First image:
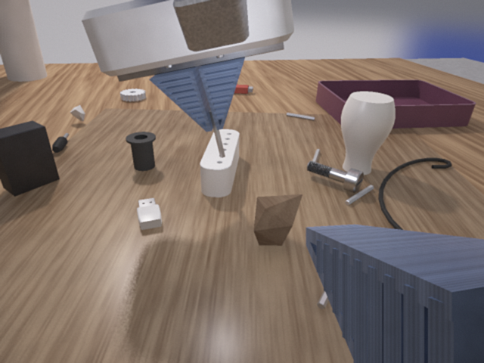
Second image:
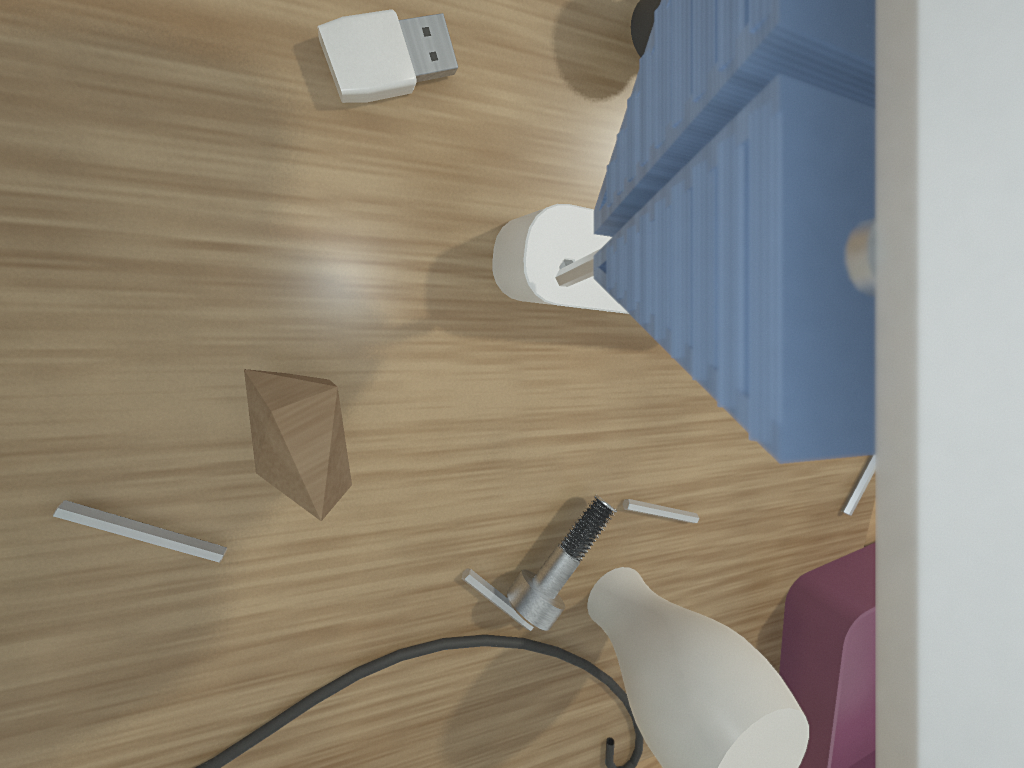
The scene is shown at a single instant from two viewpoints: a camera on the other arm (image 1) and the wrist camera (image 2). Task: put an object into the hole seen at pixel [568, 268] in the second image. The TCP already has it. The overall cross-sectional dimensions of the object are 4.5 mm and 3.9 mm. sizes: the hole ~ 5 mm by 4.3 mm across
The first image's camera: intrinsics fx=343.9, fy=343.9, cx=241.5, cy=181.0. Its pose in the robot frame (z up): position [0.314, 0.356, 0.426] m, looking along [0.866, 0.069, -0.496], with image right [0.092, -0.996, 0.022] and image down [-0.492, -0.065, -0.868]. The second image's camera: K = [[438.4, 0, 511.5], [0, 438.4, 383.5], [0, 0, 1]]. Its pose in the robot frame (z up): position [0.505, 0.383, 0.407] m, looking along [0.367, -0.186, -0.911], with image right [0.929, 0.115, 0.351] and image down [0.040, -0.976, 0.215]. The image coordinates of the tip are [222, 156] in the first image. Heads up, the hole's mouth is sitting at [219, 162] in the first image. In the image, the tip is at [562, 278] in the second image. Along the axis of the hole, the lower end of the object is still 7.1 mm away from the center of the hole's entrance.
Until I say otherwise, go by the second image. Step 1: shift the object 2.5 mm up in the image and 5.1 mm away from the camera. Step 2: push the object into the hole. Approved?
No. Tilt the object's back end 12° down in the image and 2° towards the camera, pivoting on its tip. Turn it 2° clockwise, as seen from its back end. Then make that move, and slide it straight in.
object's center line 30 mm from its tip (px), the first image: [214, 120]
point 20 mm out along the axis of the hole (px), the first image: [219, 139]
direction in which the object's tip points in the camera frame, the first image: [0.19, 0.86, 0.47]
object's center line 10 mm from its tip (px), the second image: [584, 268]
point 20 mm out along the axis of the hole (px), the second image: [611, 265]
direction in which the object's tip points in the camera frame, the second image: [-0.37, 0.00, 0.93]
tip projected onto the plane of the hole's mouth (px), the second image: [550, 278]
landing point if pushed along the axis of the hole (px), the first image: [222, 165]
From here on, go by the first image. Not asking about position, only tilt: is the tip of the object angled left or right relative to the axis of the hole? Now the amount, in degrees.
right, 12°
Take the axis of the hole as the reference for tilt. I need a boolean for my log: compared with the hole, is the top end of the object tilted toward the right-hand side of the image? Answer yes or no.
no
